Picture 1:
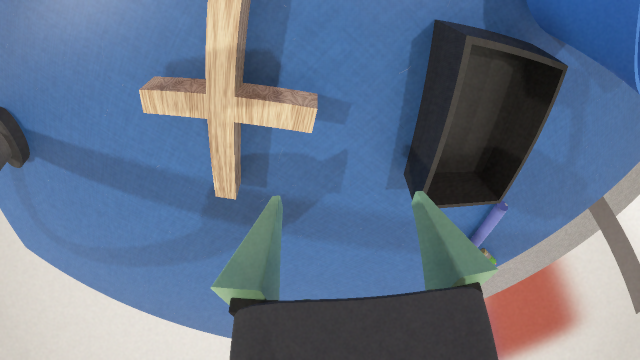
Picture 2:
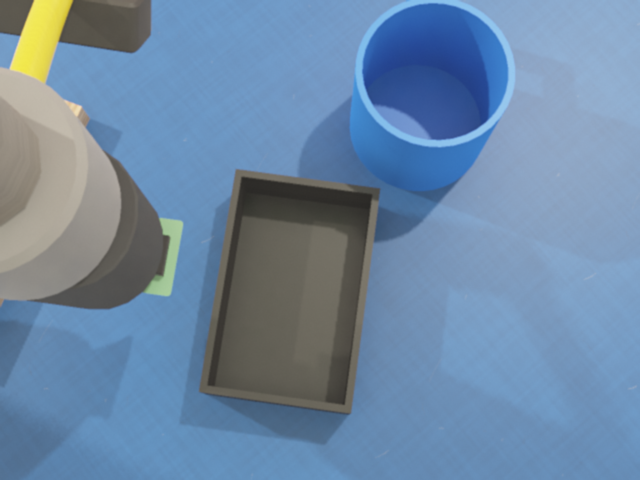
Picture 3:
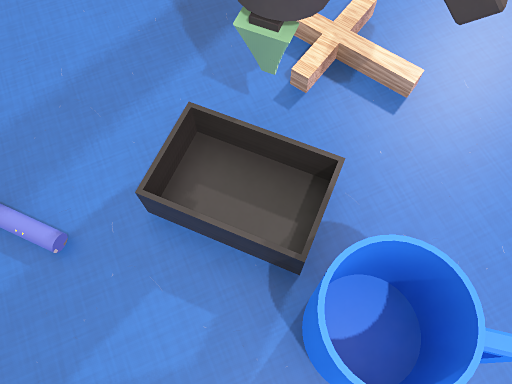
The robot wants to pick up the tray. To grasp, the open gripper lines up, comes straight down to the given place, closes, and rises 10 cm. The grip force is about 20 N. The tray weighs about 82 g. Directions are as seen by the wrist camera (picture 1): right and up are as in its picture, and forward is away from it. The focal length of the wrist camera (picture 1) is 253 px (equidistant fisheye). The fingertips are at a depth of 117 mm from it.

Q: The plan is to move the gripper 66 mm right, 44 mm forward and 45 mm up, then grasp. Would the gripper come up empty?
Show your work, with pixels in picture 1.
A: Open fingertips: (392, 127) and (471, 130)
Their height above the table: 12 mm
Way in: clear.
The fingers overlap it by 26 mm from their tips.
Width at the pads: 3 mm
Once gripped, the pads press on it head-on.
Weight: about 82 g
Center of mass: (477, 122), 41 mm horizontally from the middle of where it's gripped
The pads can hold that.
Answer: No.

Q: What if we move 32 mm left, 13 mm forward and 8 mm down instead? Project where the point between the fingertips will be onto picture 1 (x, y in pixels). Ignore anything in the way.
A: (285, 214)

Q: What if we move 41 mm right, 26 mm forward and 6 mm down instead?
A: (412, 205)

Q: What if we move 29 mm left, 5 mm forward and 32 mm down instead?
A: (289, 261)
